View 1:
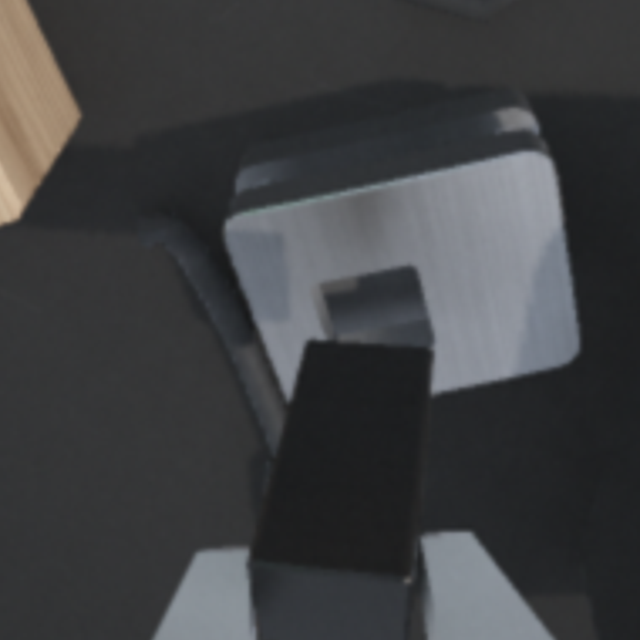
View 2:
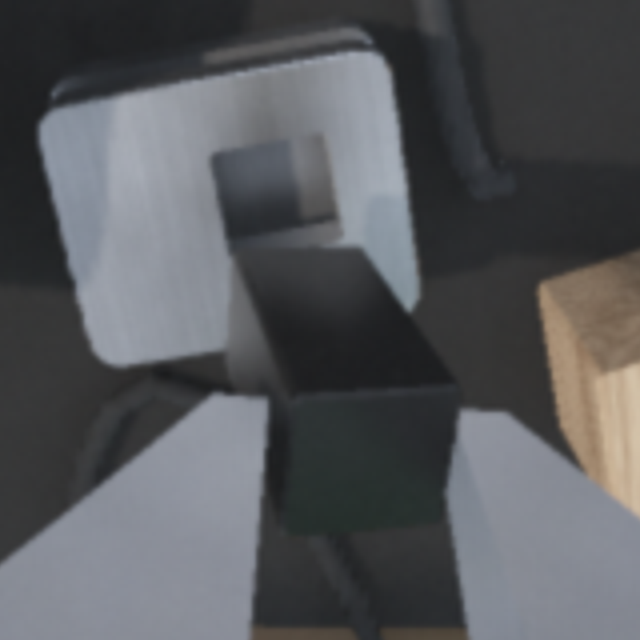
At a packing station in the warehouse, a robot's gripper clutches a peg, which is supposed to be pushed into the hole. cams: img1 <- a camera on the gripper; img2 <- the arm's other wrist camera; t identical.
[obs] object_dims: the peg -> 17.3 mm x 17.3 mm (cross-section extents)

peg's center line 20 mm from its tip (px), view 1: [350, 497]
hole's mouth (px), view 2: [277, 198]
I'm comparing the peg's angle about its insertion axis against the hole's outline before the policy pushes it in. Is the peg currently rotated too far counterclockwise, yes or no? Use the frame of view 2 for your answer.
No.
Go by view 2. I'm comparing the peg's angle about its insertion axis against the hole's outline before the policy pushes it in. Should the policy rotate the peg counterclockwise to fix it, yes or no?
Yes.
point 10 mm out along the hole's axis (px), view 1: [374, 356]
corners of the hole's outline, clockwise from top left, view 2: [207, 153], [327, 131], [344, 240], [229, 261]
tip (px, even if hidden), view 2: [294, 307]
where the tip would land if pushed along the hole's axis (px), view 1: [368, 287]
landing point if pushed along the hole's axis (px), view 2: [280, 235]
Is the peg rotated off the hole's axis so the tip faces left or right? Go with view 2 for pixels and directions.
left
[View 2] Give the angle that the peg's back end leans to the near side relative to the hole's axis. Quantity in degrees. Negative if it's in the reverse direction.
0
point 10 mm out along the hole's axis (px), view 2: [282, 224]
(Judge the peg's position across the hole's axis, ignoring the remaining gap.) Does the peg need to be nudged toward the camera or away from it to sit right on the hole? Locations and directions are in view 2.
Toward it
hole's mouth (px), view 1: [373, 316]
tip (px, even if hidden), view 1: [369, 386]
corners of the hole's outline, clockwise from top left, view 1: [307, 285], [415, 263], [437, 346], [335, 365]
